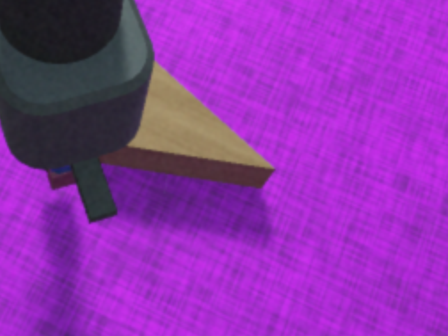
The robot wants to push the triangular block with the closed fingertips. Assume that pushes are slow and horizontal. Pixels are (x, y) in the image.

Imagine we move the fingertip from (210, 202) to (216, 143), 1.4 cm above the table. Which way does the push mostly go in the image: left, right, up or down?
up

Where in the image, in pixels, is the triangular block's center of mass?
(164, 129)

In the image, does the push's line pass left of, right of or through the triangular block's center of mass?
Right of it

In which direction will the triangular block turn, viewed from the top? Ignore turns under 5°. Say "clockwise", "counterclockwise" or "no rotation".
counterclockwise
